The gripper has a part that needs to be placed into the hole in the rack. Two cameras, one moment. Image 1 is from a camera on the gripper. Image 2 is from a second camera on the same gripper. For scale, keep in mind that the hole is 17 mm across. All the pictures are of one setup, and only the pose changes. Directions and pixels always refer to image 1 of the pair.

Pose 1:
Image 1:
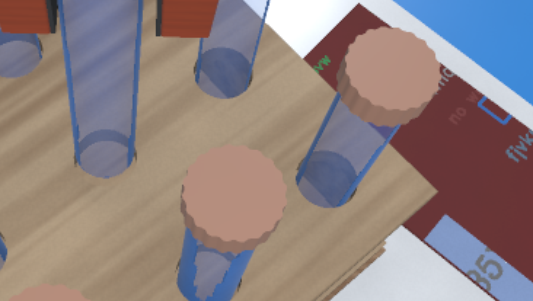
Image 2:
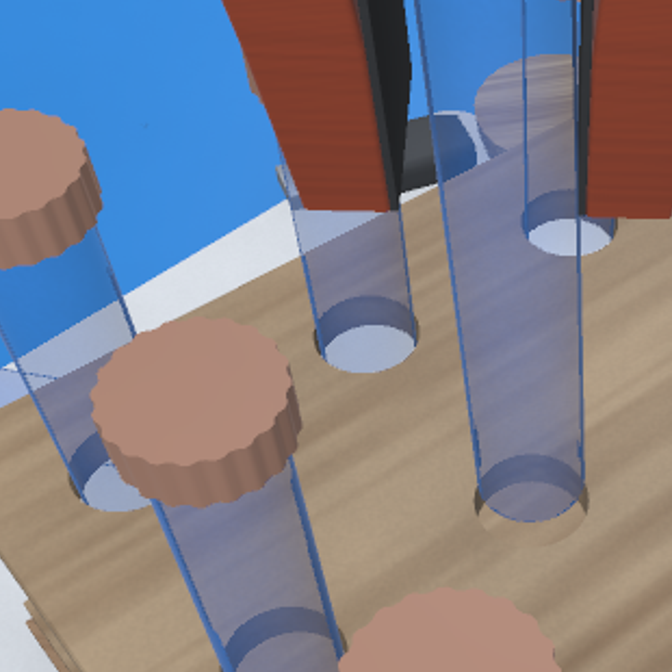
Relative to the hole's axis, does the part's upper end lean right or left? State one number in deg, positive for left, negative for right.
-2

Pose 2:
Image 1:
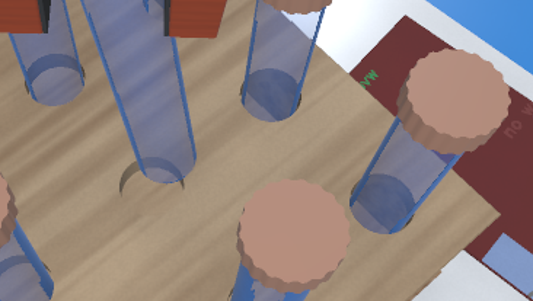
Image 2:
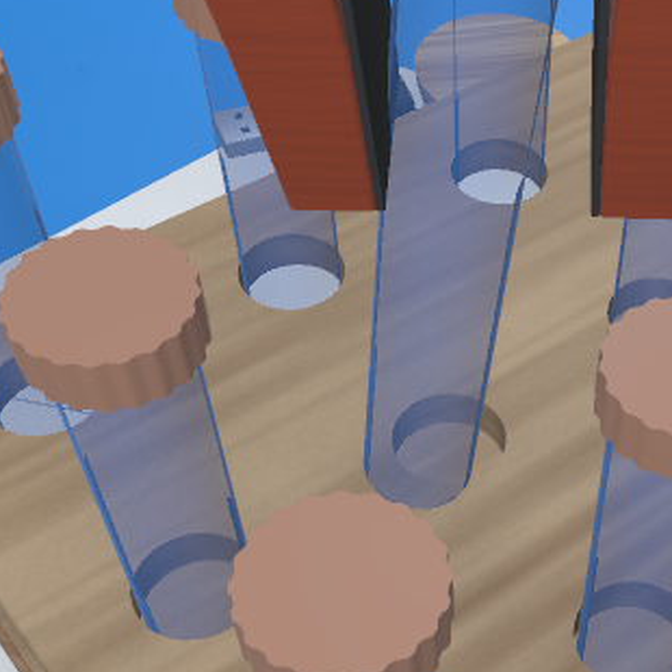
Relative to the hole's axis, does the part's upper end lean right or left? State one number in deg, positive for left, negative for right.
6
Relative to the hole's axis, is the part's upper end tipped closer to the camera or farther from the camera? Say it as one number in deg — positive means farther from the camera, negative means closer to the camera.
2

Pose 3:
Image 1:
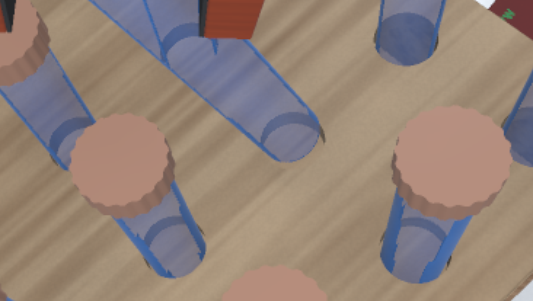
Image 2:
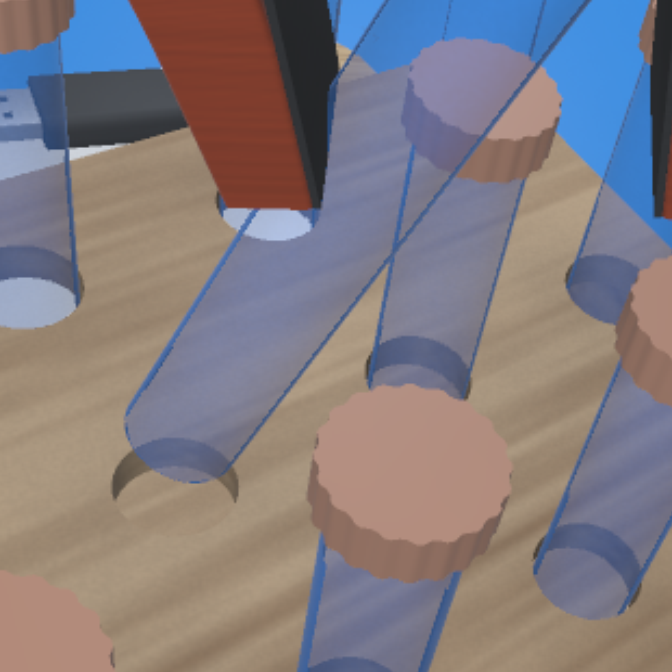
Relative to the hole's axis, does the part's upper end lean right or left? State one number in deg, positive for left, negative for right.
20
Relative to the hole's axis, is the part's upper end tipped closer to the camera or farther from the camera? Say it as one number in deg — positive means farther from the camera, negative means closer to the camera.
0
